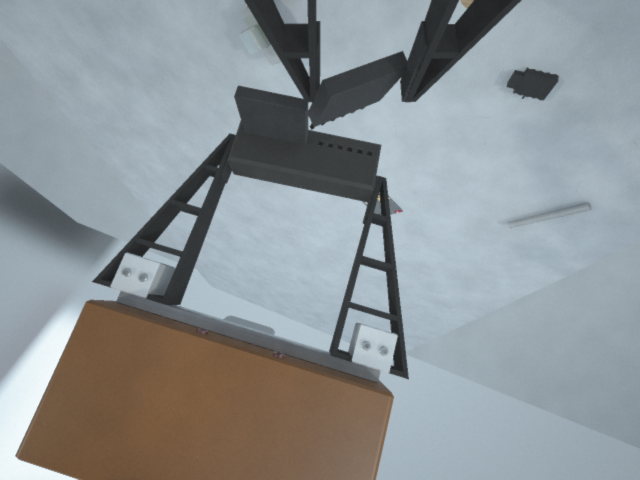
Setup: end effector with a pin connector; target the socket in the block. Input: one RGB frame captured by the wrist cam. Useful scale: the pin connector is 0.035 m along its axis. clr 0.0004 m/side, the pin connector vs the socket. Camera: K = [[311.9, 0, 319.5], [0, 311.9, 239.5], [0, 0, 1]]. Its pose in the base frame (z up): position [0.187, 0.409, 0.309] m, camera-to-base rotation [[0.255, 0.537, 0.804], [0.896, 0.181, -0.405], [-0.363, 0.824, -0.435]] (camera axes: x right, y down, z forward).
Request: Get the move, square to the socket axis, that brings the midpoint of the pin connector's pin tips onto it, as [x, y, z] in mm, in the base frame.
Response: [2.0, 5.6, -1.6]
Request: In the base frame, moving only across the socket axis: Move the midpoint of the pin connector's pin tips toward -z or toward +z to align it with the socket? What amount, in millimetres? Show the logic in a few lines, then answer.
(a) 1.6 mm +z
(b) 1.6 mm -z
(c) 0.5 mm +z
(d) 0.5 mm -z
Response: Move to the right ≈ 6.2 mm, along [0.34, 0.92, -0.21]
Move further from the camera ≈ 0.3 mm, along [-0.22, -0.14, -0.96]
z: 6.2 × -0.21 + 0.3 × -0.96 = -1.6 mm
So: b
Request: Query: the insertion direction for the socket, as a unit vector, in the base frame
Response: [0.91, -0.38, -0.16]
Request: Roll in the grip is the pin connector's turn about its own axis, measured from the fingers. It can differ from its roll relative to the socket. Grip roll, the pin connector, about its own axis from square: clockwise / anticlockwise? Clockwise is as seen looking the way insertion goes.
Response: anticlockwise
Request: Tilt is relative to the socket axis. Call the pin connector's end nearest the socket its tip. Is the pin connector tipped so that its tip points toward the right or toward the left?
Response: Its tip points toward the left.
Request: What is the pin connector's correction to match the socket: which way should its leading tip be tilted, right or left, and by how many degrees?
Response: Right, 13 degrees
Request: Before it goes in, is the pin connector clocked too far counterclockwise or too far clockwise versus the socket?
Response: counterclockwise
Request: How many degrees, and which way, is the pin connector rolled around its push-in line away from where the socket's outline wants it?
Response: 40° counterclockwise.
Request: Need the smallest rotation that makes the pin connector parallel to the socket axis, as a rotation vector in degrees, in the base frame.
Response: [-1, -10, 16]
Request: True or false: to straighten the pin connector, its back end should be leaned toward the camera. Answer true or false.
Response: false
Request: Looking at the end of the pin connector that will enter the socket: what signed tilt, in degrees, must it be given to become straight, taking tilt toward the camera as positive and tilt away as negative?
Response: 13°
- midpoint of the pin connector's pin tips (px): (337, 117)
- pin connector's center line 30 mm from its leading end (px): (362, 81)
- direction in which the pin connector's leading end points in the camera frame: [-0.23, 0.03, 0.97]
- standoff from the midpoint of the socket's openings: 21.9 mm
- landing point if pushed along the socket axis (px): (333, 146)
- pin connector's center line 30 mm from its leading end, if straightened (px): (345, 59)
